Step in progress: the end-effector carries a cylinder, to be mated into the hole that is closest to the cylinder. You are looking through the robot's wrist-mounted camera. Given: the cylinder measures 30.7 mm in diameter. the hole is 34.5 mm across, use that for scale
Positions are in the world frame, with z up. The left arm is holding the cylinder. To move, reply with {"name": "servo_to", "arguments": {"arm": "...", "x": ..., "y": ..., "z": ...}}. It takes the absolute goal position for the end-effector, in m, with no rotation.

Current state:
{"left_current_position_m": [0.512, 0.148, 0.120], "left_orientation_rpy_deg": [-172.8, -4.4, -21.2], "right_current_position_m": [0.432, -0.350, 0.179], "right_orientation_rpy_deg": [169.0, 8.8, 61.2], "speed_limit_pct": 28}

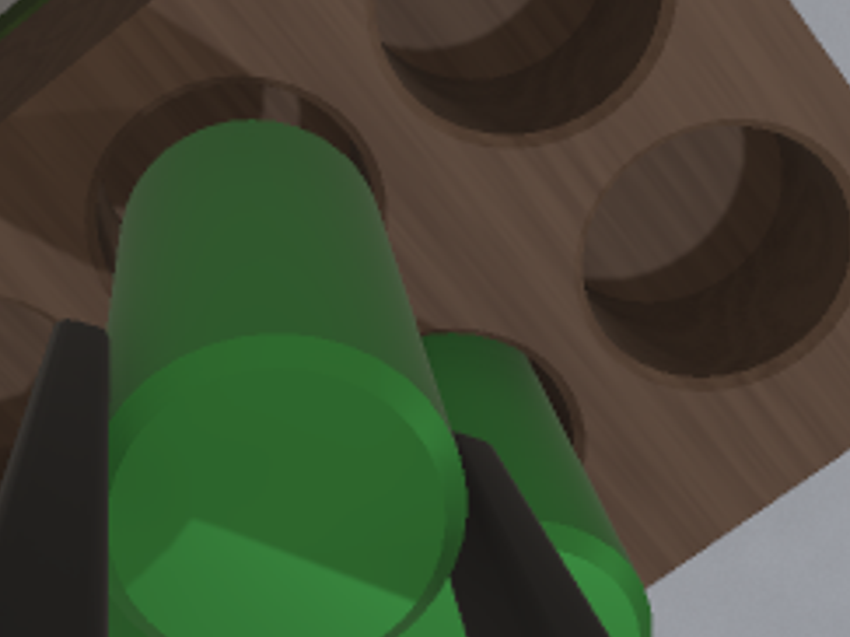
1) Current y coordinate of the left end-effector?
0.148 m
